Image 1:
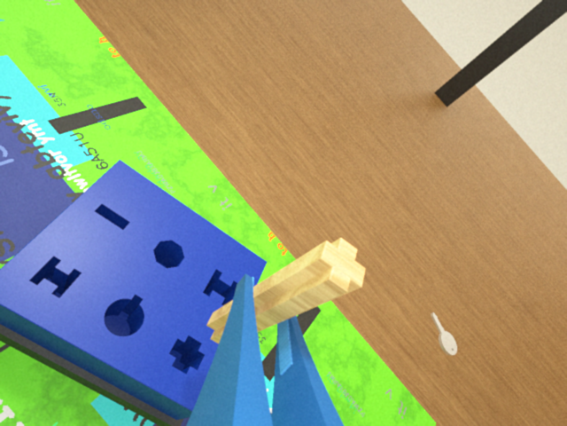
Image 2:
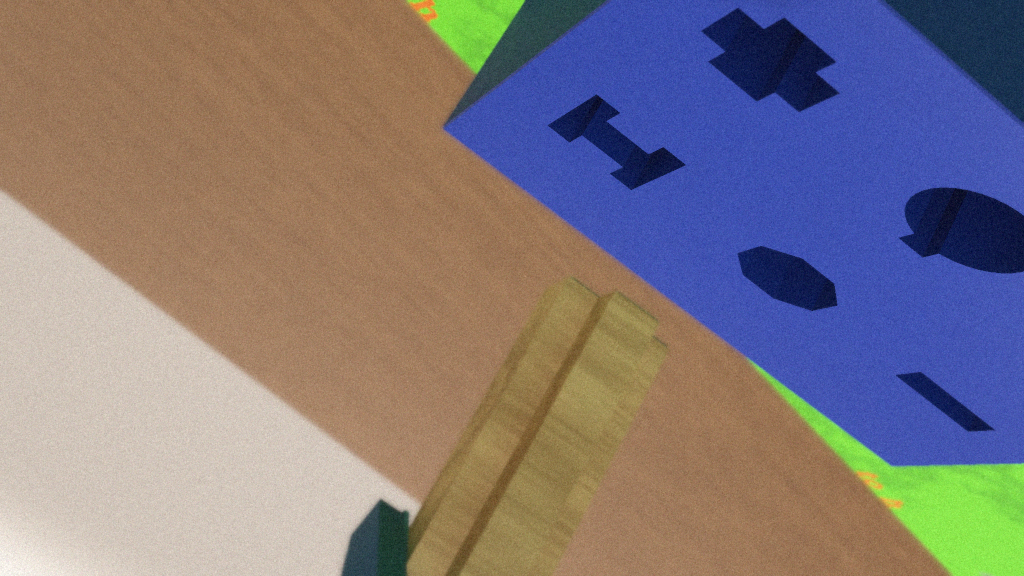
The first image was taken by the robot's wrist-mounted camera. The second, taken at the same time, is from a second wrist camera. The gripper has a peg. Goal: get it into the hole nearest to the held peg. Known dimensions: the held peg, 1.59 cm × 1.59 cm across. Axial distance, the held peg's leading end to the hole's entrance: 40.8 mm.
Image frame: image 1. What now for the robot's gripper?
Shift the peg 2 mm down in the image and 5 mm toward the camera. Then slide it straight in.
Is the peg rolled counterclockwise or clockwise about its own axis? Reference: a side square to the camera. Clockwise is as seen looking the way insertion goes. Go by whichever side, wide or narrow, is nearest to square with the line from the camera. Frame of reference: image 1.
Counterclockwise
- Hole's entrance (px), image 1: (187, 354)
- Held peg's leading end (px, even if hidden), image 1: (223, 327)
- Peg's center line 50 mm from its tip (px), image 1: (276, 299)
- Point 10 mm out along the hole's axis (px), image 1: (194, 350)
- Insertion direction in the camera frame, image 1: [-0.54, 0.47, 0.70]
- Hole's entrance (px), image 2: (769, 61)
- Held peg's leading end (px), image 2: (608, 315)
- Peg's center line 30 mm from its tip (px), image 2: (495, 522)
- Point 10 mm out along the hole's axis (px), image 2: (737, 119)
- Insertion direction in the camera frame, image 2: [0.48, -0.81, 0.33]
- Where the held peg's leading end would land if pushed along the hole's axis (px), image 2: (745, 71)
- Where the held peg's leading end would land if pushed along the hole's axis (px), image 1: (192, 345)
